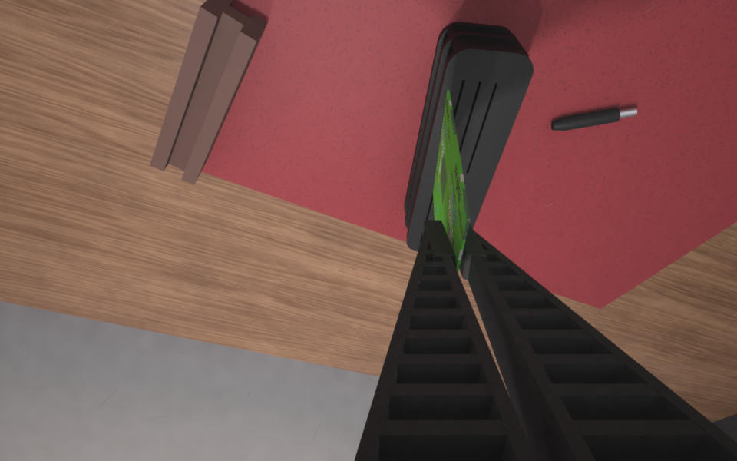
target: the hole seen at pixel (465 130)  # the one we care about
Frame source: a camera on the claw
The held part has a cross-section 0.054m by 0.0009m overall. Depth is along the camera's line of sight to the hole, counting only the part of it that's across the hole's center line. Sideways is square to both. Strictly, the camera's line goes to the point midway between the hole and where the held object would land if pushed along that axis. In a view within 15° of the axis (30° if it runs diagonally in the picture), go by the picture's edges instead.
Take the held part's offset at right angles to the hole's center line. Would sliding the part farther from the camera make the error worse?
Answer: No
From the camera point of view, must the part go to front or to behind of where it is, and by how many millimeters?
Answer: To behind, 14.9 mm
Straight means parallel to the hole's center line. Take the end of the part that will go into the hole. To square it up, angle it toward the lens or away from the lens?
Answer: Toward the lens
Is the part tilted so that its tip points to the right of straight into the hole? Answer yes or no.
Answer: yes
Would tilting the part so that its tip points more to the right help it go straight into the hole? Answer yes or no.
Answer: no
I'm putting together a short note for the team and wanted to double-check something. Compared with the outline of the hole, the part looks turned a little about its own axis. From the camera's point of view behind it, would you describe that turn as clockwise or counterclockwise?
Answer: Counterclockwise
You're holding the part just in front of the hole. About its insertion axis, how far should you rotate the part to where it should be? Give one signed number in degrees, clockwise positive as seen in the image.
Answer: +5°
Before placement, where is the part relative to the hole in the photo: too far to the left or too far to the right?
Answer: It's too far to the left.
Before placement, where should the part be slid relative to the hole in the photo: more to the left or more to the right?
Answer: It should be slid more to the right.
